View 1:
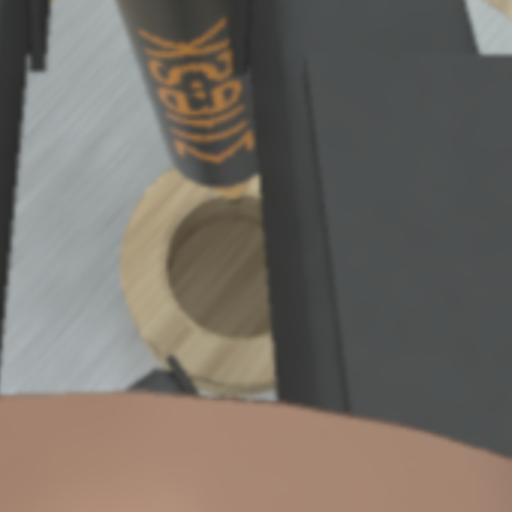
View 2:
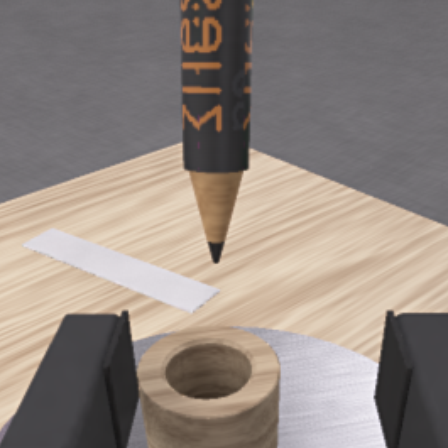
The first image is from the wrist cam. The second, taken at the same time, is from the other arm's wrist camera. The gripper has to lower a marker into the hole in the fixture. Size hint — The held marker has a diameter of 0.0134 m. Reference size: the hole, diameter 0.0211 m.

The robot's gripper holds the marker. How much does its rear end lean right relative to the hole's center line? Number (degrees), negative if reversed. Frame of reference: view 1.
-7
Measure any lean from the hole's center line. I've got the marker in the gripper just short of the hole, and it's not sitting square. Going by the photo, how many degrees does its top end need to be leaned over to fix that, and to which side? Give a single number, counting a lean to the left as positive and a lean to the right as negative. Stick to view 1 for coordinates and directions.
-7°
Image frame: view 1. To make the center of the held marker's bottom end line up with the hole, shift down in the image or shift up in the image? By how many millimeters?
5.4 mm down
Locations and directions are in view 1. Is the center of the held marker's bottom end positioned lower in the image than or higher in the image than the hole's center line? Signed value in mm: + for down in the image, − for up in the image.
-5.4
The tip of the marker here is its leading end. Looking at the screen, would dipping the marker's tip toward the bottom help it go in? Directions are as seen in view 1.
No
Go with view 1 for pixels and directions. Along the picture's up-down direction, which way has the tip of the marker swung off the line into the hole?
Downward
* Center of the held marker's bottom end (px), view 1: x=236, y=198
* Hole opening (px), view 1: x=237, y=264
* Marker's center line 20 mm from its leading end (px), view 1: x=219, y=135
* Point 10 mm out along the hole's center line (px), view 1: x=238, y=255
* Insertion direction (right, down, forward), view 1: [0.09, 0.35, 0.93]
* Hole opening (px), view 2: x=208, y=366
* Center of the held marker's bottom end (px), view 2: x=216, y=262
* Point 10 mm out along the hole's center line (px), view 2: x=206, y=333
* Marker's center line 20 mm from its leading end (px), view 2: x=216, y=166
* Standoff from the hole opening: 25.7 mm
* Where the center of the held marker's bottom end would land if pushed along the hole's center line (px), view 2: x=220, y=354
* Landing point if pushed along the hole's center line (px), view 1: x=232, y=227
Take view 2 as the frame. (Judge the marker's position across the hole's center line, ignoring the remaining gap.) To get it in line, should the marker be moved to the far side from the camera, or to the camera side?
To the camera side, 4.5 mm.
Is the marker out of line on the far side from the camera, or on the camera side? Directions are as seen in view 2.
On the far side from the camera, 4.5 mm.
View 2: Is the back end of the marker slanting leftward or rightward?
It slants rightward.
